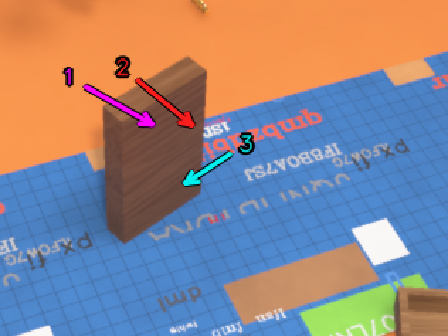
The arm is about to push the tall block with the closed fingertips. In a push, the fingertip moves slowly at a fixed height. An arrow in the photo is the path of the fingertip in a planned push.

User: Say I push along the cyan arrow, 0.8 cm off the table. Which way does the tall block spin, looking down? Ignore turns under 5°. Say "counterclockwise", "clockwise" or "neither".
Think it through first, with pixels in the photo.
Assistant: The push goes from (229, 154) to (185, 183).
In the photo, it goes mostly left.
The center of mass is at (155, 152). Projected to the push's height, it's at (154, 203).
The push's line passes through the center of mass.
Pushing left, through the center of mass, slides it with almost no turn.
Answer: neither
